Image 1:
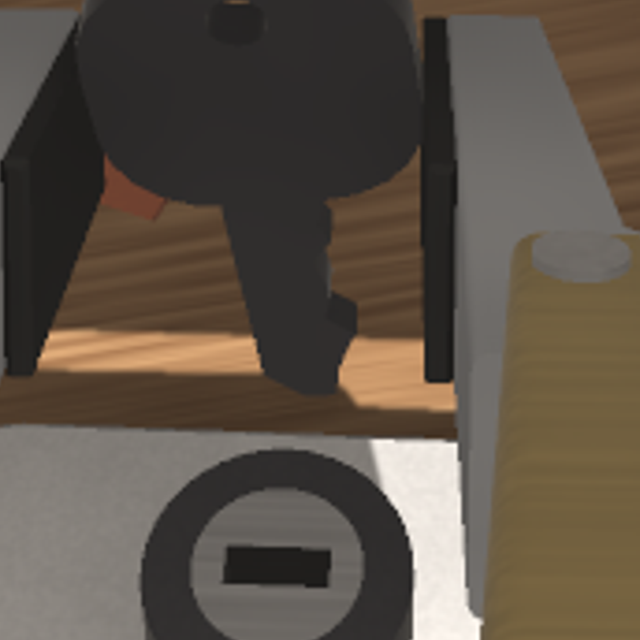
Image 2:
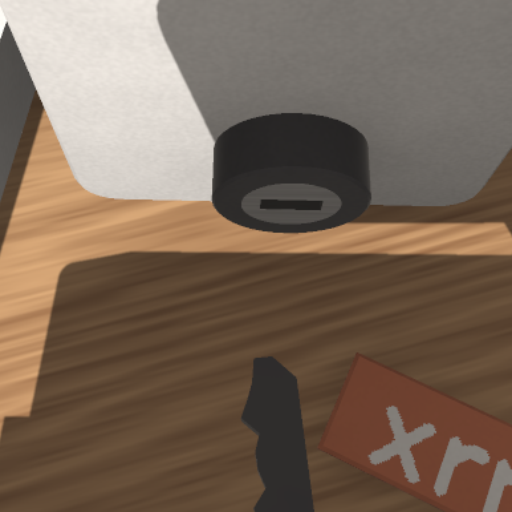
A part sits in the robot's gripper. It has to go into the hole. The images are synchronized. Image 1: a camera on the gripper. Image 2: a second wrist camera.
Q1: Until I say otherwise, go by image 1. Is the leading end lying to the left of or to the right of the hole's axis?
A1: Right

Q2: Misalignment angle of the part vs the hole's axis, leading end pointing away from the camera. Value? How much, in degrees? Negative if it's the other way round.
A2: 1

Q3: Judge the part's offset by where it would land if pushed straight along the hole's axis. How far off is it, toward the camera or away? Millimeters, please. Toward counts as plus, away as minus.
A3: -2.1 mm

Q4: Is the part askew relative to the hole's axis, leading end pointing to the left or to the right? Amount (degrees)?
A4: 7° right

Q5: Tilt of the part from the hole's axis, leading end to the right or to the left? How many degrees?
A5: 7° right
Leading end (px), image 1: (321, 380)
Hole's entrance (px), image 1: (277, 566)
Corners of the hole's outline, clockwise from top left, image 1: (226, 544), (331, 549), (329, 588), (221, 584)
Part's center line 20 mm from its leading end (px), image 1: (283, 206)
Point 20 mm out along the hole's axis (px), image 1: (270, 413)
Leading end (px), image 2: (262, 359)
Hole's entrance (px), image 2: (291, 204)
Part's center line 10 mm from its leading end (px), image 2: (271, 440)
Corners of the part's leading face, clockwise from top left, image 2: (253, 358), (272, 356), (271, 361), (253, 363)
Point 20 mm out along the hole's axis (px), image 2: (292, 349)
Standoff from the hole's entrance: 20.9 mm
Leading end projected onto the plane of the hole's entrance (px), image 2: (263, 211)
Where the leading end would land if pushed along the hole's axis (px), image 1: (324, 540)
